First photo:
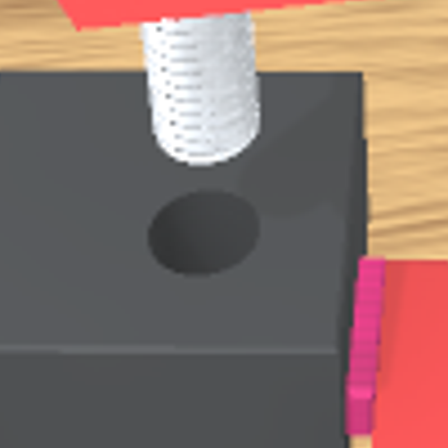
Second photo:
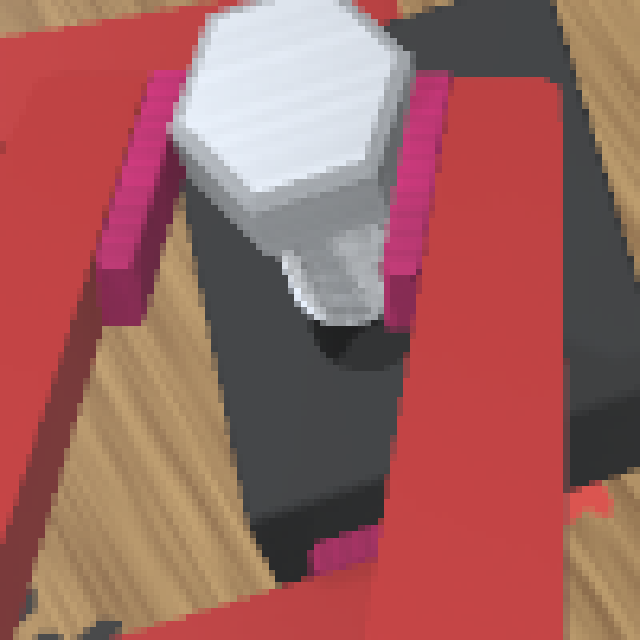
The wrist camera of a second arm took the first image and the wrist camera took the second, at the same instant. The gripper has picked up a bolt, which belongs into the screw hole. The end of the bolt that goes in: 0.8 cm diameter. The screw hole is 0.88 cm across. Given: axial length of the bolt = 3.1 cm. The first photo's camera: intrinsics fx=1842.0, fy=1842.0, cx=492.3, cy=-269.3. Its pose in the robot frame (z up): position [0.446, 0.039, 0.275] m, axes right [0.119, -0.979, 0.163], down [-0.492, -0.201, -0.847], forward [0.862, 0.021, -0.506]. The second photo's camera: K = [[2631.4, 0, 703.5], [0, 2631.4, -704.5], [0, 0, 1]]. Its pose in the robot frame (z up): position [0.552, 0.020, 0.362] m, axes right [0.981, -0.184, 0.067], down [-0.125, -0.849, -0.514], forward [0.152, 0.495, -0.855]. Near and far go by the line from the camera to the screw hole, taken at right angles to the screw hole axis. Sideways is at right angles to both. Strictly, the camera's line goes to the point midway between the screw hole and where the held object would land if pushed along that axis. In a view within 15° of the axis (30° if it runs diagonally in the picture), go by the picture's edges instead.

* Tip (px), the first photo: (207, 127)
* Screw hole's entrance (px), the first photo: (204, 231)
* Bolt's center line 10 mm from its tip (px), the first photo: (197, 26)
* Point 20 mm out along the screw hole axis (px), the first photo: (183, 40)
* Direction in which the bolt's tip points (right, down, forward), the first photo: [-0.01, 0.84, 0.54]
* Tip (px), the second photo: (349, 269)
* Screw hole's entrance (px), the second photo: (370, 307)
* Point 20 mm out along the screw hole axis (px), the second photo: (337, 205)
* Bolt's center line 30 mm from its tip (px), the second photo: (291, 93)
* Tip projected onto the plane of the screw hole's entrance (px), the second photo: (368, 326)
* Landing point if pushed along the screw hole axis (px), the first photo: (218, 236)
